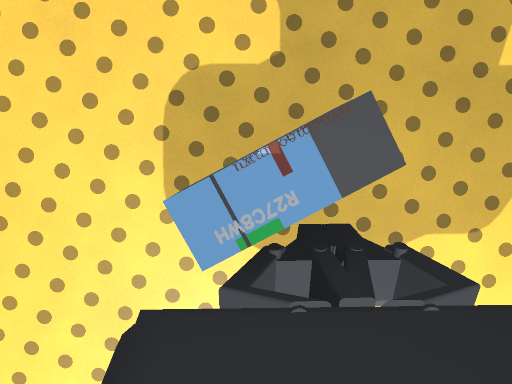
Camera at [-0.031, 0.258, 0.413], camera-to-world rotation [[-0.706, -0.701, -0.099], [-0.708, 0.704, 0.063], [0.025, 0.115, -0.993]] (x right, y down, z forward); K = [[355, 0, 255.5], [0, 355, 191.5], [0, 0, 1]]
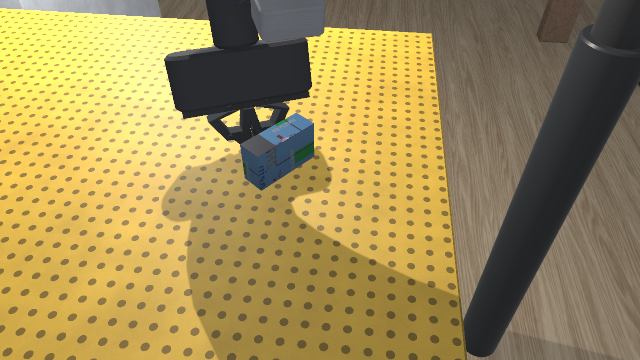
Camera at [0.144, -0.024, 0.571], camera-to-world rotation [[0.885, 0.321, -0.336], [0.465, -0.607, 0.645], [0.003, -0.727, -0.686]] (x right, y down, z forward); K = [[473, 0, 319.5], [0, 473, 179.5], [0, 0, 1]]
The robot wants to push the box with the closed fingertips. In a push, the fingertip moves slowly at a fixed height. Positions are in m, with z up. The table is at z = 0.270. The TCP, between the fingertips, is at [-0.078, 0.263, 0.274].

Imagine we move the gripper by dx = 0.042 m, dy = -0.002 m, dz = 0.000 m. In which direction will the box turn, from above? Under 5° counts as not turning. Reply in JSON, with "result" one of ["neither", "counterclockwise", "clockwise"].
{"result": "clockwise"}

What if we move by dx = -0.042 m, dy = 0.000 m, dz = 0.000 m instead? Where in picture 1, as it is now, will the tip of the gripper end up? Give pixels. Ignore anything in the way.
[393, 315]
